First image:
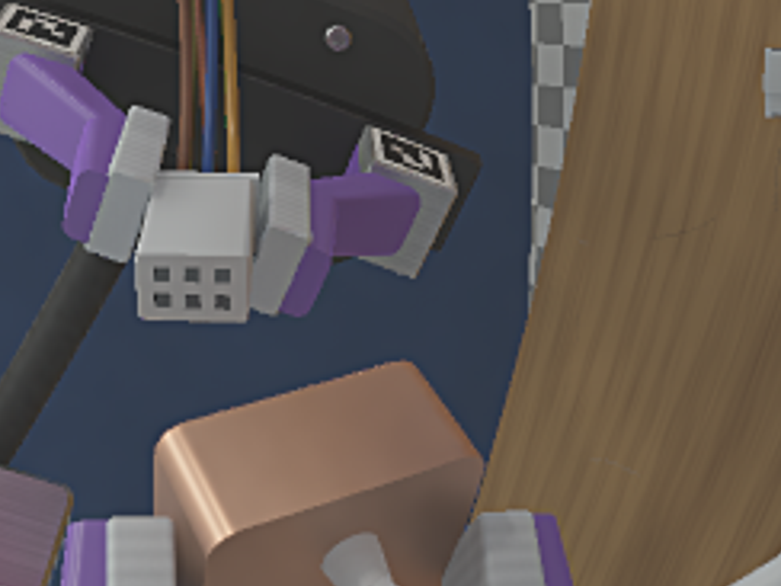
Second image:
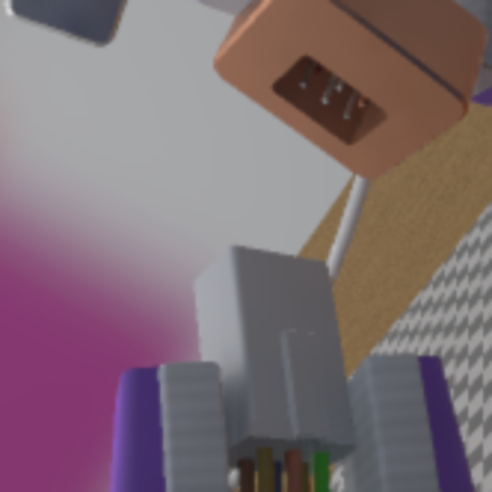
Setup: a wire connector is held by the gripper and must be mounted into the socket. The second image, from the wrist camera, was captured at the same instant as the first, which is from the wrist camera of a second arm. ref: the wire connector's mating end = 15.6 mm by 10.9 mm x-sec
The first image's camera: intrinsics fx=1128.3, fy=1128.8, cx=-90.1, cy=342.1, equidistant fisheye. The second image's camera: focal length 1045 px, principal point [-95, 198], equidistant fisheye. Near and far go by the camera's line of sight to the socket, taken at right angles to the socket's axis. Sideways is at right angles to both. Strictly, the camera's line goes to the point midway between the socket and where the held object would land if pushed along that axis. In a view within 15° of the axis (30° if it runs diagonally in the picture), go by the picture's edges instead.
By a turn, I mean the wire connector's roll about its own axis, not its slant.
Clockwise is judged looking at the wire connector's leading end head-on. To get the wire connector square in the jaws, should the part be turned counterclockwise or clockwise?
clockwise
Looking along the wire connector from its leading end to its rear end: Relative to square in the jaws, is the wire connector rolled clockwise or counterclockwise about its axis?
counterclockwise
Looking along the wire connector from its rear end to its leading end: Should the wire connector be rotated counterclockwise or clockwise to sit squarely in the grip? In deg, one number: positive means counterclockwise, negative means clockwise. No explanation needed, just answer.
+20.4
